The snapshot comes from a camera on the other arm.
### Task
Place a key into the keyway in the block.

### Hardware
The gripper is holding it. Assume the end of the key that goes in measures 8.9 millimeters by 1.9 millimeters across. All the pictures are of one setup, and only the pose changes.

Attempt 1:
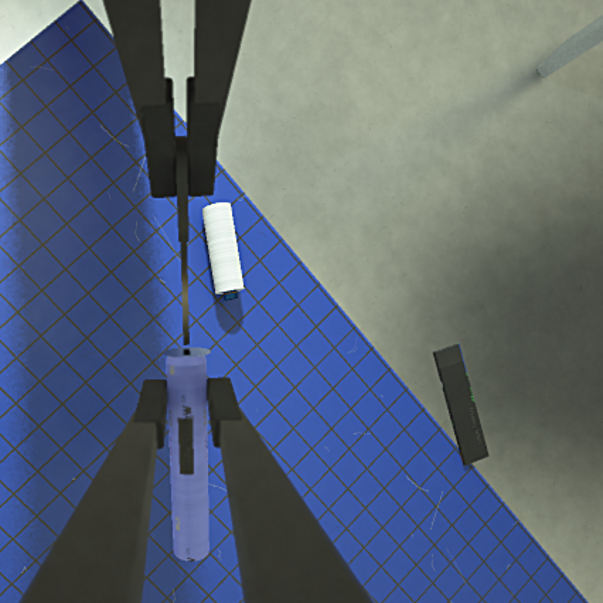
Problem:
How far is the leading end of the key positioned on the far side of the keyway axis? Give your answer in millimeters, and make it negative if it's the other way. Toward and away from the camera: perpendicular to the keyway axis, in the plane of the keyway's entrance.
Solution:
0
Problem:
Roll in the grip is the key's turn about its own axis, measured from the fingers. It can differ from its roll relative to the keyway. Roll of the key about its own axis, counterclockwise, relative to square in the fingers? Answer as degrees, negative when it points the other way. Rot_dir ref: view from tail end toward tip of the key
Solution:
0
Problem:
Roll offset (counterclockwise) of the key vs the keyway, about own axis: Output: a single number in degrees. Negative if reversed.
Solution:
0
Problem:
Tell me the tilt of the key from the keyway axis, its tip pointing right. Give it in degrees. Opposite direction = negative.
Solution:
0
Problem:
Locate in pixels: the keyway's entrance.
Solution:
[186, 352]

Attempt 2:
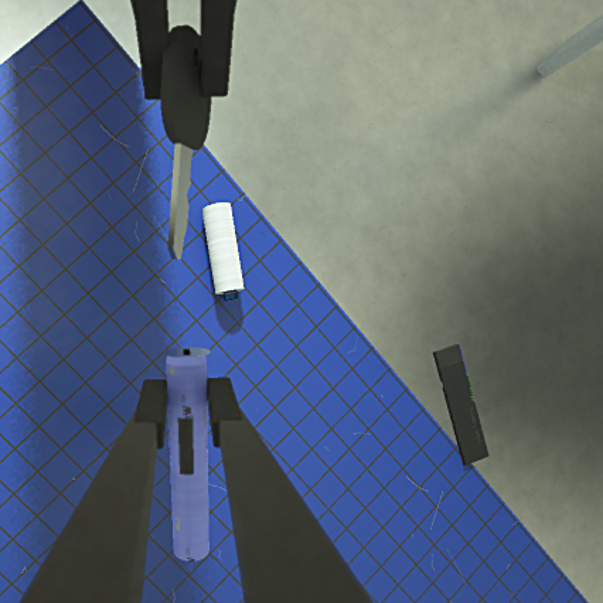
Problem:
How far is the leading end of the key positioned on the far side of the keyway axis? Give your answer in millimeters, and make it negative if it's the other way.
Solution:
2
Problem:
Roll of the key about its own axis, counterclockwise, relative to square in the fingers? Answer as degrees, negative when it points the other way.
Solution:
-23
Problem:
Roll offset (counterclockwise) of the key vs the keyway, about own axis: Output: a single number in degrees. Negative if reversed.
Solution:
-24
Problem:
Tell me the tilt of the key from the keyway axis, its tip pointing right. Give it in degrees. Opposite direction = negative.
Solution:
-6
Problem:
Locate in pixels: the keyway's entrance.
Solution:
[186, 352]
